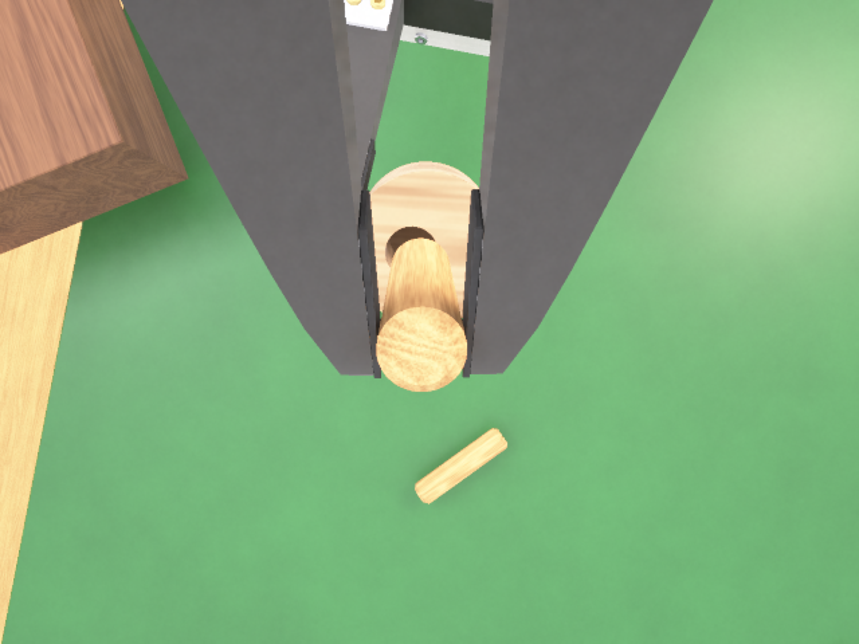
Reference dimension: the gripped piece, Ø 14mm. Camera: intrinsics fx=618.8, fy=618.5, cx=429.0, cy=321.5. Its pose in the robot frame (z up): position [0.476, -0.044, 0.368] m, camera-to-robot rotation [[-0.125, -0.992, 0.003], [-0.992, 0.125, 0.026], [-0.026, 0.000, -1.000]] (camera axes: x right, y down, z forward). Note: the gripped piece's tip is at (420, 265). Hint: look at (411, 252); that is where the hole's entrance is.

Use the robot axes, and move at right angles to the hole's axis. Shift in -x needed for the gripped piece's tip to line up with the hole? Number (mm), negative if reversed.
0.6
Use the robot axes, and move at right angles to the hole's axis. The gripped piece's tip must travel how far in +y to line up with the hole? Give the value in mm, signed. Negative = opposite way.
2.5
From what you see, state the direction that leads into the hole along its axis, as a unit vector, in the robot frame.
[0.32, 0.00, -0.95]
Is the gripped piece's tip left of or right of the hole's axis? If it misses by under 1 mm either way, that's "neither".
Right
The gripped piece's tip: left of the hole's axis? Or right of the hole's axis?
Right
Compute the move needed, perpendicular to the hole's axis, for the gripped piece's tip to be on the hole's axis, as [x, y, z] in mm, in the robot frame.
[-0.6, 2.5, -0.2]
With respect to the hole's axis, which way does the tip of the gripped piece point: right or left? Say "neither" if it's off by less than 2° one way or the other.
neither
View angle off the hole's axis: 12.2°
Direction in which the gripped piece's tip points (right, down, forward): [-0.02, -0.31, 0.95]
